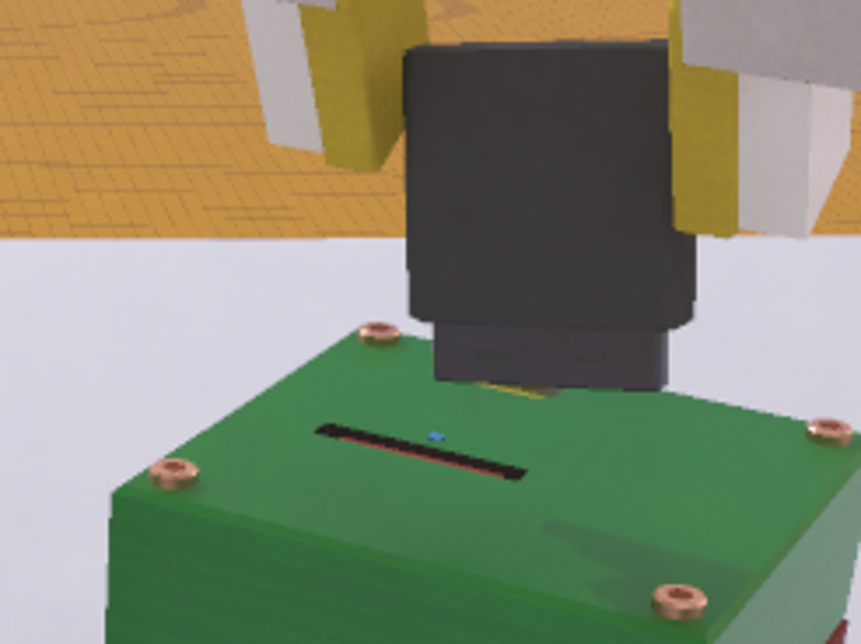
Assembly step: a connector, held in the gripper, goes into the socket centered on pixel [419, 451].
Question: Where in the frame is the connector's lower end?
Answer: (548, 383)
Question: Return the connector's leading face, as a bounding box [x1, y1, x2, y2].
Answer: [431, 374, 669, 393]
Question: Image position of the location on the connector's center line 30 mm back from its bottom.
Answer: (548, 118)
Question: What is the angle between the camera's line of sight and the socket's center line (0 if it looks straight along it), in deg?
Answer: 68°
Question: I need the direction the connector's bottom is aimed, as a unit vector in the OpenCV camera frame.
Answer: [0.07, 0.93, 0.36]
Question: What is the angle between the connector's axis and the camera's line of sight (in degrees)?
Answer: 77°
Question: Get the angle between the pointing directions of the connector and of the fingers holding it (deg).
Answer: 34°
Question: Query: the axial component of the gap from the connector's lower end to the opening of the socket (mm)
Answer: 15 mm
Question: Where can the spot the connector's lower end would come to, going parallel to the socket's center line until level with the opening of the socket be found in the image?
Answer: (532, 502)
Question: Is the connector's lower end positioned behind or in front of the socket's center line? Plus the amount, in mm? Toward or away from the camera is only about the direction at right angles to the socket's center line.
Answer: in front, 13 mm
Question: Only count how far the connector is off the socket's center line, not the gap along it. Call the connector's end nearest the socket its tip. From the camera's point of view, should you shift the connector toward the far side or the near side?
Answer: The far side
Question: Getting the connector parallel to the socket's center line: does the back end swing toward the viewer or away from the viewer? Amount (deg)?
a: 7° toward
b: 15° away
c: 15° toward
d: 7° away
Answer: a
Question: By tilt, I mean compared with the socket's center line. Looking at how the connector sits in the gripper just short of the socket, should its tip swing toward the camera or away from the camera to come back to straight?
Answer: Its tip should swing 7° away from the camera.
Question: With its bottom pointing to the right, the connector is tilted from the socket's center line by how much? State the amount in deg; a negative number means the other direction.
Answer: 7
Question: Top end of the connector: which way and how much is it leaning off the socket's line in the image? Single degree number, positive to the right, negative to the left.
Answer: -7°
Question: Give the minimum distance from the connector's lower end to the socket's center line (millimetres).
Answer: 19 mm
